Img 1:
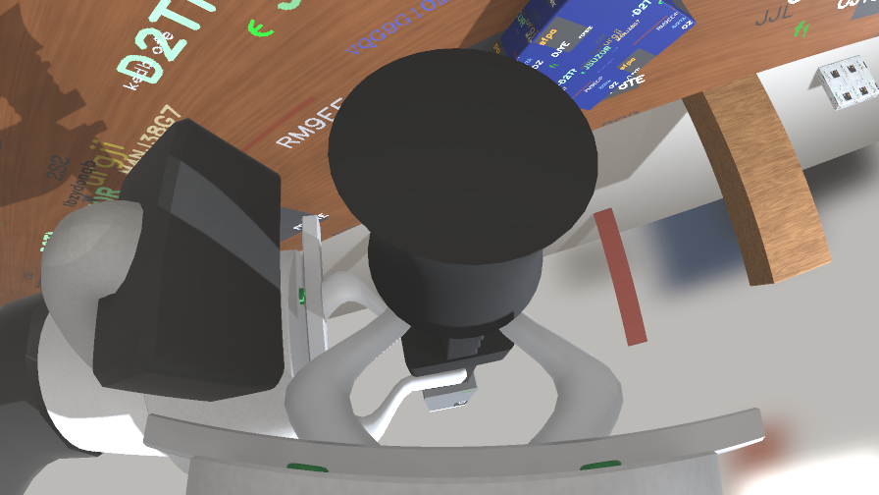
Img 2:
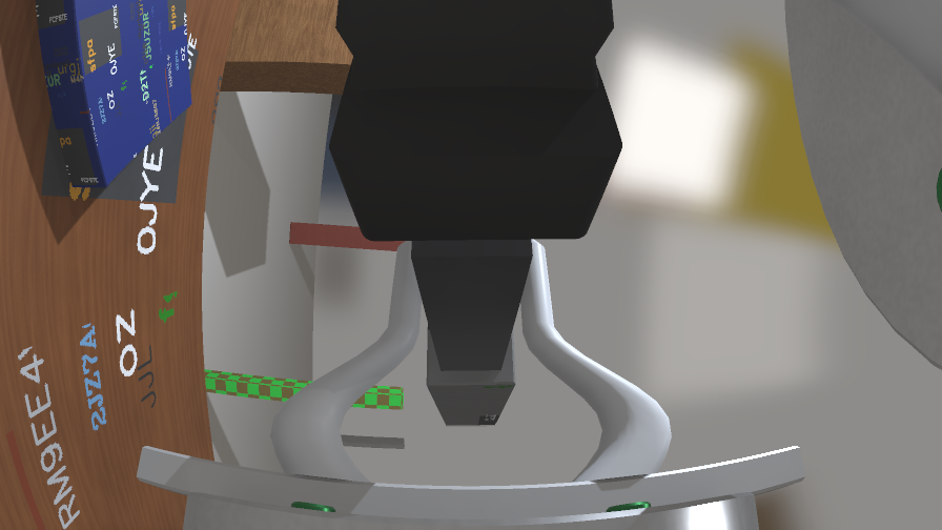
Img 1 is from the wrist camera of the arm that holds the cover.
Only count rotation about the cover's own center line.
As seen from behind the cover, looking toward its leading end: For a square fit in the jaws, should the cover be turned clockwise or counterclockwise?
Clockwise
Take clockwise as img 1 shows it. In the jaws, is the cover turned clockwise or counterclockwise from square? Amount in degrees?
Counterclockwise, 11 deg
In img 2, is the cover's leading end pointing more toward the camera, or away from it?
Away
